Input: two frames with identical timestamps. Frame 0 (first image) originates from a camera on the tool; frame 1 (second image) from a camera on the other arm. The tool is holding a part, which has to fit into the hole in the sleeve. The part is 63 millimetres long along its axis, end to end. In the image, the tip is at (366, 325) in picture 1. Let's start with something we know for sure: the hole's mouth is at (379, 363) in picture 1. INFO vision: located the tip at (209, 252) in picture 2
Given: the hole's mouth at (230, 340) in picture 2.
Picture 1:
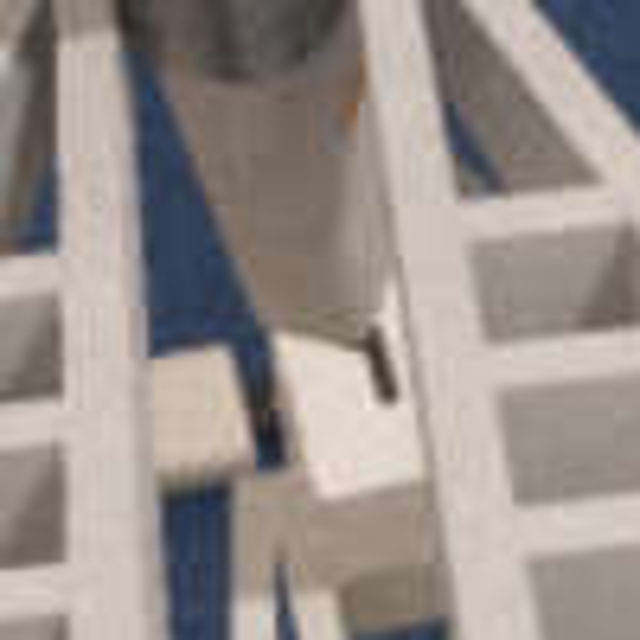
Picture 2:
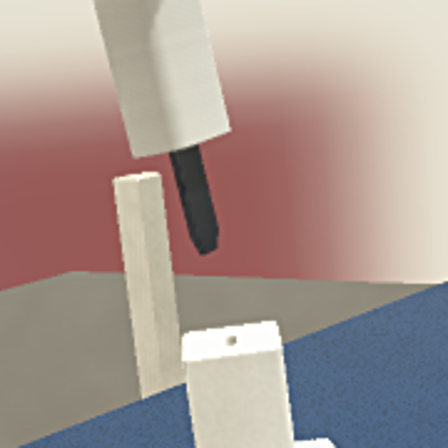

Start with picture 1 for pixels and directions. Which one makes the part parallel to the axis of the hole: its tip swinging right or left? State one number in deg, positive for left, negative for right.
6
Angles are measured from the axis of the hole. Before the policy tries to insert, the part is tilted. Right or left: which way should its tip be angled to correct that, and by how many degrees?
Left, 6 degrees
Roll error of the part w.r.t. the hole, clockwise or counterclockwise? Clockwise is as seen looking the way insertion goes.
Clockwise
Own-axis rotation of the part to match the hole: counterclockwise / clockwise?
Counterclockwise
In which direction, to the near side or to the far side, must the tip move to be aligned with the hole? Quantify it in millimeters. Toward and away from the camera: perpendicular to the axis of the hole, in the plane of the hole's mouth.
2.4 mm to the far side
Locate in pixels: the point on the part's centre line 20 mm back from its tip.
(314, 169)
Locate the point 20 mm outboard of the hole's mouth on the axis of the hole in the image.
(366, 212)
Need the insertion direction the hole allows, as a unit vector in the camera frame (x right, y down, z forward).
[0.07, 0.44, 0.90]
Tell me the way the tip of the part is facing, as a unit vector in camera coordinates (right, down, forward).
[0.16, 0.42, 0.89]
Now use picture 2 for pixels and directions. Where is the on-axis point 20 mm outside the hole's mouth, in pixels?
(205, 162)
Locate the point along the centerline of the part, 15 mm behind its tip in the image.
(175, 114)
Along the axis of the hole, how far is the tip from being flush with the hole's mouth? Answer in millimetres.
10.6 mm
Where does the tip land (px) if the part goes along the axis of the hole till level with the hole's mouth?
(222, 345)
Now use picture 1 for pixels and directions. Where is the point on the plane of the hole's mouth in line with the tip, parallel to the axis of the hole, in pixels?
(373, 400)
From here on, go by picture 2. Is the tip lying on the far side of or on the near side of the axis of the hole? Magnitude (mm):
2.3 mm to the near side
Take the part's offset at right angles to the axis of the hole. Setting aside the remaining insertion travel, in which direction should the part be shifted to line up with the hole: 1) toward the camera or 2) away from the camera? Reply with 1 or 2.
2
